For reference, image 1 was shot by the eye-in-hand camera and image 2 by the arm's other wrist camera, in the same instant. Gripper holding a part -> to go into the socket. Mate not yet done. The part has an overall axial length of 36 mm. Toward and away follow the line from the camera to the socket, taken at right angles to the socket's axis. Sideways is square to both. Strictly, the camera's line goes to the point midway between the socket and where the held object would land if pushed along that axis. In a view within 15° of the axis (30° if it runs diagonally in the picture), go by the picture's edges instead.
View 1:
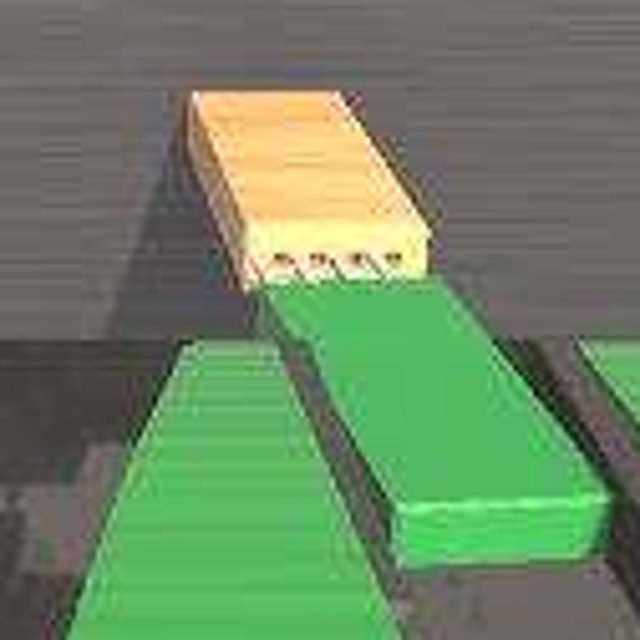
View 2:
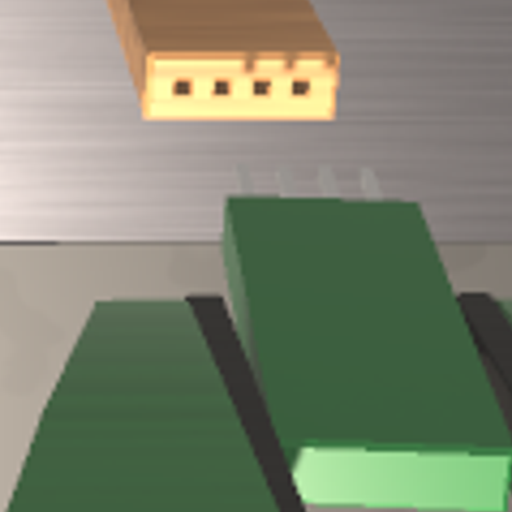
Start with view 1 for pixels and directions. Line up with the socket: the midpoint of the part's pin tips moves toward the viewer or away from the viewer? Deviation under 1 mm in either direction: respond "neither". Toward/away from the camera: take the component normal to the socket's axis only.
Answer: Away
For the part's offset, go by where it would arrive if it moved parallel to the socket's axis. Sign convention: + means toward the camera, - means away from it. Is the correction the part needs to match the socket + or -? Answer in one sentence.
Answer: The correction is -.
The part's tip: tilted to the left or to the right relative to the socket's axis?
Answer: Left
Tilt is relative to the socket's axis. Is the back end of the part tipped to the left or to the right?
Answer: right
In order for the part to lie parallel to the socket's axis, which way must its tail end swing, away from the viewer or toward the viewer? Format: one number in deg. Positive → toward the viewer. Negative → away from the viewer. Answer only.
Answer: 4
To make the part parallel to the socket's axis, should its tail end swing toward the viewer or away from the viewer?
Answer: Toward
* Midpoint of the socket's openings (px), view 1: (336, 261)
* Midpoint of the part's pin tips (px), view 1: (314, 257)
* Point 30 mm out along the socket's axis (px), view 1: (440, 460)
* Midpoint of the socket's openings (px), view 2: (242, 87)
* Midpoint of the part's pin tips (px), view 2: (303, 171)
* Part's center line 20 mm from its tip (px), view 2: (347, 323)
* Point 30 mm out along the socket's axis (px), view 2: (344, 319)
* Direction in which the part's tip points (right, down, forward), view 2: [0.07, -0.37, 0.93]
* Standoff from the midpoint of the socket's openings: 6 mm
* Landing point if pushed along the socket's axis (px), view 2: (283, 127)
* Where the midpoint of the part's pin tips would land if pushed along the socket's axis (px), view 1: (297, 222)
